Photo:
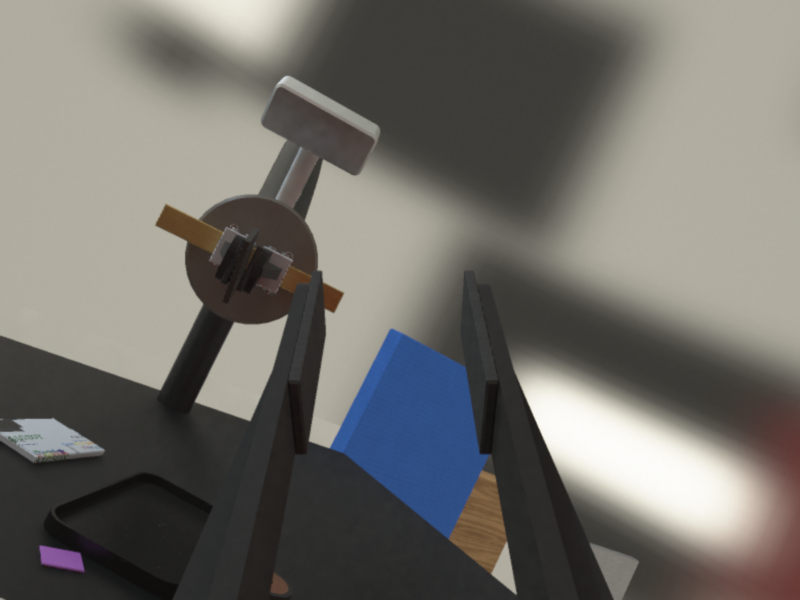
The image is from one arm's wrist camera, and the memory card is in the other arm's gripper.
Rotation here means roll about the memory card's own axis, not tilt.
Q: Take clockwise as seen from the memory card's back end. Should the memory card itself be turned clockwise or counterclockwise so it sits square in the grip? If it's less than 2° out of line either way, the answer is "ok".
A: Counterclockwise
